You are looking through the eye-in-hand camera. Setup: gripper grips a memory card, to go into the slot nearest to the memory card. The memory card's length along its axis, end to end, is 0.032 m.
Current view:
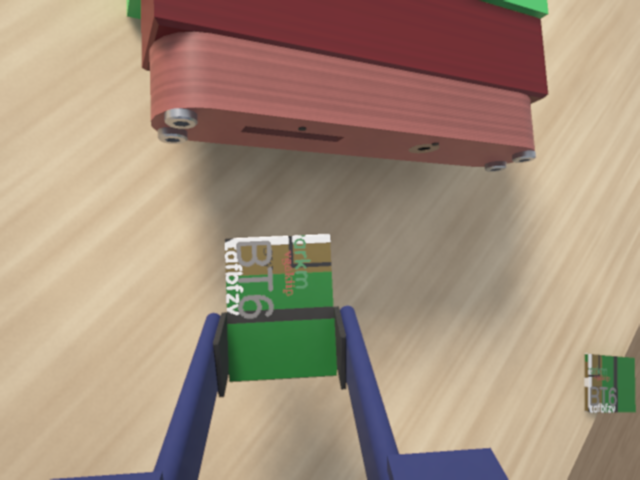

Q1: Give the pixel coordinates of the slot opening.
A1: (294, 134)

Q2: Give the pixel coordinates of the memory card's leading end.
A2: (277, 236)

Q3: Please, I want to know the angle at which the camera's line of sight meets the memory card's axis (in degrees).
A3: 83.2°

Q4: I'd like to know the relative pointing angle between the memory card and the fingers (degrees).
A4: 66.1°

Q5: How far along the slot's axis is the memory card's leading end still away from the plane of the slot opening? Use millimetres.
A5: 26 mm

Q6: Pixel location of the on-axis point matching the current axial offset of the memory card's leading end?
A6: (298, 238)

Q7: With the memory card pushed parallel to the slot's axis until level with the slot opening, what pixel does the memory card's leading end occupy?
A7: (273, 128)

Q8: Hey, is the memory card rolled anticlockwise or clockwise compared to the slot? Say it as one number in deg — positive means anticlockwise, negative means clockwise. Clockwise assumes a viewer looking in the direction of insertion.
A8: 22.9

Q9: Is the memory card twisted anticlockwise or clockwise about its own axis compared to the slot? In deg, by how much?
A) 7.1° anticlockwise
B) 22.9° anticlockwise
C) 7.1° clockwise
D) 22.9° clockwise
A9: B

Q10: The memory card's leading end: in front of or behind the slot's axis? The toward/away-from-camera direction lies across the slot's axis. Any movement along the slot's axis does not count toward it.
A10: in front

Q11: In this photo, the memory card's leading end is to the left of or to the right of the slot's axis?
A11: left

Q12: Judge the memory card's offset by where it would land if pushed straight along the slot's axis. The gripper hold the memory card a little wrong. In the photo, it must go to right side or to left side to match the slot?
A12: Right side
